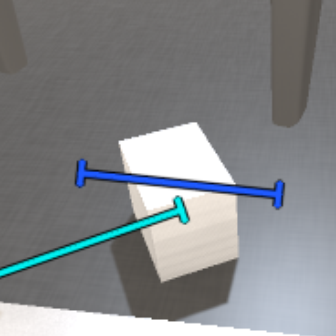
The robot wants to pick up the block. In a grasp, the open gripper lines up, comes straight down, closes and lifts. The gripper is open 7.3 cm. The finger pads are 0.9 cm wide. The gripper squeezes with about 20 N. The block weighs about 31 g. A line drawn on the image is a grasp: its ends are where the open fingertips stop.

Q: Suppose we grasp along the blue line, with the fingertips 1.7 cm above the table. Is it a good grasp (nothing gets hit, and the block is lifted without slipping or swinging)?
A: Yes
